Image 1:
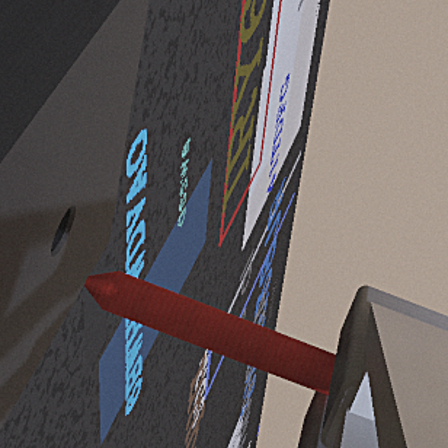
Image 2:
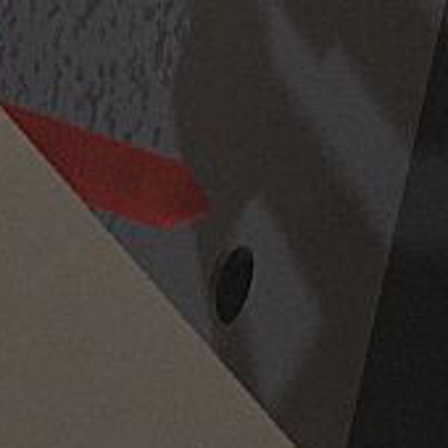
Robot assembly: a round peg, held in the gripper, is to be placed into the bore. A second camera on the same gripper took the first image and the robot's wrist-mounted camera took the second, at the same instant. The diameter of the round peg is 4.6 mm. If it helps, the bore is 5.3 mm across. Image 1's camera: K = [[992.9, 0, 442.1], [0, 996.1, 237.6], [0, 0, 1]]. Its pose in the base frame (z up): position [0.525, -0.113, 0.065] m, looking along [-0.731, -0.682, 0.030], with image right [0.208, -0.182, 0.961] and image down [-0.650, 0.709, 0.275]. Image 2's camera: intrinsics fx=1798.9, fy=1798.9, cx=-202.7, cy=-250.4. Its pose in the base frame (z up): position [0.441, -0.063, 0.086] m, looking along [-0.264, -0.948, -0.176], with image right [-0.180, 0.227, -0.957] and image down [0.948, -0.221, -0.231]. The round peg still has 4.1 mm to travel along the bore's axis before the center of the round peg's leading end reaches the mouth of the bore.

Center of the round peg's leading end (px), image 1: (87, 281)
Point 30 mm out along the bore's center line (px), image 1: (320, 327)
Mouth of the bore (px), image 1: (63, 230)
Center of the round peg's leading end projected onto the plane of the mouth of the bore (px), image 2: (260, 227)
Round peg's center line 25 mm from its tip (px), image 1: (298, 362)
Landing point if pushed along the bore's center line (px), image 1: (51, 267)
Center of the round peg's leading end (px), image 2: (206, 207)
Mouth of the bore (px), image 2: (229, 282)
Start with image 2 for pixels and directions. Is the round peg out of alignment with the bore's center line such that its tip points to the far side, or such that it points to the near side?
Far side
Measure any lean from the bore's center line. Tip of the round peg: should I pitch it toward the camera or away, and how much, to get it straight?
Toward, 2°
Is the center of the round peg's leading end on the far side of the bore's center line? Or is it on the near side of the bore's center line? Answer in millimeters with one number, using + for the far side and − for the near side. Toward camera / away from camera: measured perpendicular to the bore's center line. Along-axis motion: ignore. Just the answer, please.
-2
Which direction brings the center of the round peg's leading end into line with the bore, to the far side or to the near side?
Far side
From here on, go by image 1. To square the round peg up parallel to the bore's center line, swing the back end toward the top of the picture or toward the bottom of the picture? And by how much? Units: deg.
Up, 1 degree
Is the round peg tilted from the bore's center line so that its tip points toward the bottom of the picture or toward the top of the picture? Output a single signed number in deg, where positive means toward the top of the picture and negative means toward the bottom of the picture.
1
